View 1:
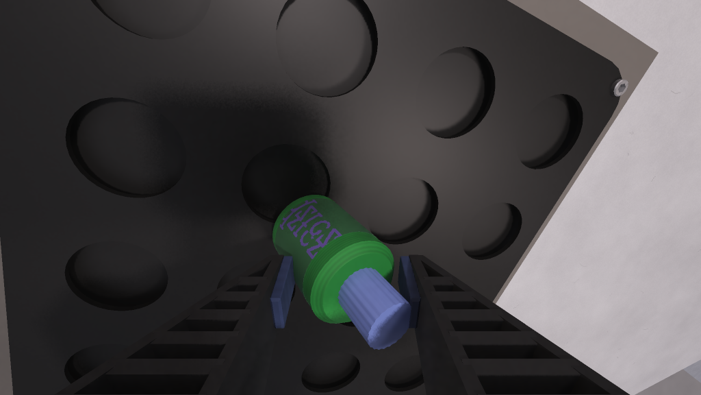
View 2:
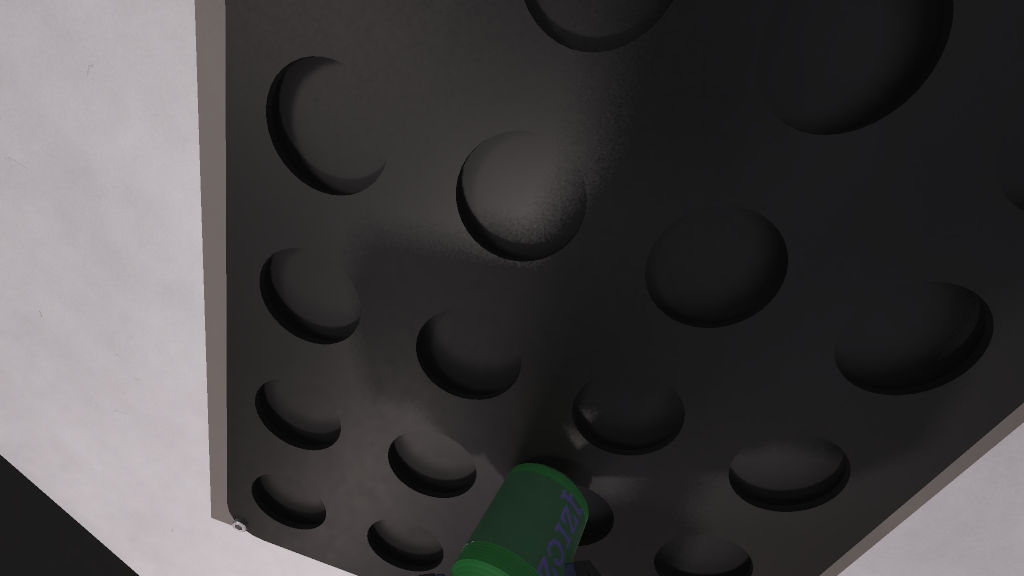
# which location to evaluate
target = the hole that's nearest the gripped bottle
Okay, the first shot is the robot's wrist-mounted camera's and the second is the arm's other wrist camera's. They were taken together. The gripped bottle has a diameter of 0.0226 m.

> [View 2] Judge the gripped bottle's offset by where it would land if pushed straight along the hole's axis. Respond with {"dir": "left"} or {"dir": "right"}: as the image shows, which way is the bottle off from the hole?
{"dir": "left"}
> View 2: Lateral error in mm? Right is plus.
-5 mm
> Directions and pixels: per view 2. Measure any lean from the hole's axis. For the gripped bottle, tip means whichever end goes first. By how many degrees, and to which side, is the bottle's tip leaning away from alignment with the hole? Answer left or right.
17 degrees, right
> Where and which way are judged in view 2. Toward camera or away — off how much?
12 mm toward the camera.
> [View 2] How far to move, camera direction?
12 mm away from the camera.
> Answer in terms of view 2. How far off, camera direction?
12 mm too close to the camera.
